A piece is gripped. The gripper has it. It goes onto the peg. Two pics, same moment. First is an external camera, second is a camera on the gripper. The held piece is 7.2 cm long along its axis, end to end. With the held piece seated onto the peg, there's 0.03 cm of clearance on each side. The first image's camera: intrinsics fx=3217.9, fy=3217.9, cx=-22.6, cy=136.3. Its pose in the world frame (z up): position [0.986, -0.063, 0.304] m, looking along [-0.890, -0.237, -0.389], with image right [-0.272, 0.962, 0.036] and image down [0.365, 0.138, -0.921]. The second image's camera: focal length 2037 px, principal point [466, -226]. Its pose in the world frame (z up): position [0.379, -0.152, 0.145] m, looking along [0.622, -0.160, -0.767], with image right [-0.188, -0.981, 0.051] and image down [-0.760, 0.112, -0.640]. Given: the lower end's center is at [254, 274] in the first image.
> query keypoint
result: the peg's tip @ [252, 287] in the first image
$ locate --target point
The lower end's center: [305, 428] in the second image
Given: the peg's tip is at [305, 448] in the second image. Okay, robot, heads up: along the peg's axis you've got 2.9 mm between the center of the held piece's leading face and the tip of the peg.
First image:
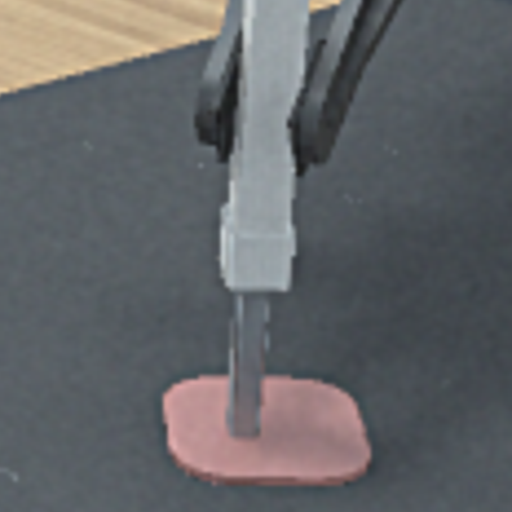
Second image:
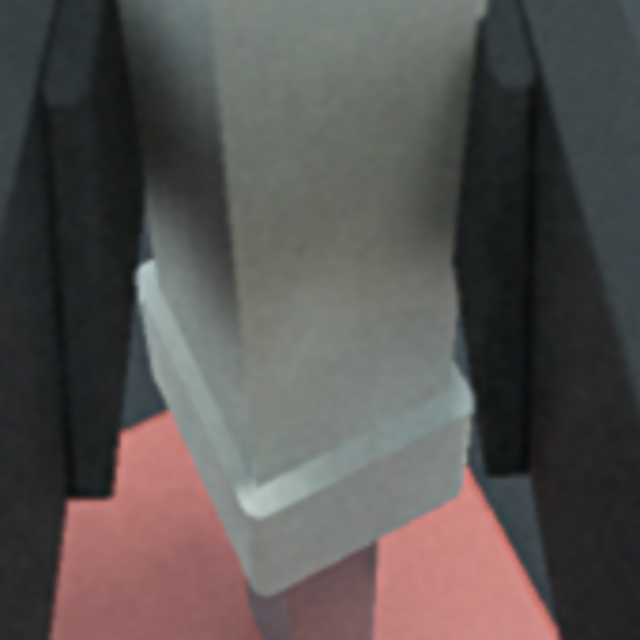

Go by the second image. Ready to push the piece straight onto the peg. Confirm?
Yes. It's lined up and straight, so guide it straight on.

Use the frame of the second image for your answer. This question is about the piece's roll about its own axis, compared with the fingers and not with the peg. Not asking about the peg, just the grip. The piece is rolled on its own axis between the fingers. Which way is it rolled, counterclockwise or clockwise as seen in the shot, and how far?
Counterclockwise, 24°

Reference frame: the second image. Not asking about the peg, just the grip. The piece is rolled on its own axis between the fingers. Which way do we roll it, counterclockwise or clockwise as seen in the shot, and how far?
Clockwise, 24°

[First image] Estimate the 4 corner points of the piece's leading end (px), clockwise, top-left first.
[218, 257], [280, 259], [290, 291], [226, 289]

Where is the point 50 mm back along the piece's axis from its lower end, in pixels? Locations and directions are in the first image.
[274, 34]

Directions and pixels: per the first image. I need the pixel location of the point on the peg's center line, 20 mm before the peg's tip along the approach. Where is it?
[260, 193]

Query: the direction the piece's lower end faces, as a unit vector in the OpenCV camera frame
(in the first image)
[-0.04, 0.92, 0.39]

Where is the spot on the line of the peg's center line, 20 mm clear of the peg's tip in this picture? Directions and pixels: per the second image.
[302, 286]

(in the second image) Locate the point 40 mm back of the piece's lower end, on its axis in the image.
[289, 30]

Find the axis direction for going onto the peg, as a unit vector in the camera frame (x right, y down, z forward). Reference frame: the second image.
[-0.05, 0.64, 0.77]

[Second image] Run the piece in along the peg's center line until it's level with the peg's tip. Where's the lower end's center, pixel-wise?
[306, 448]

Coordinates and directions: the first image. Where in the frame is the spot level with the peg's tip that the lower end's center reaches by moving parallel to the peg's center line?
[252, 287]
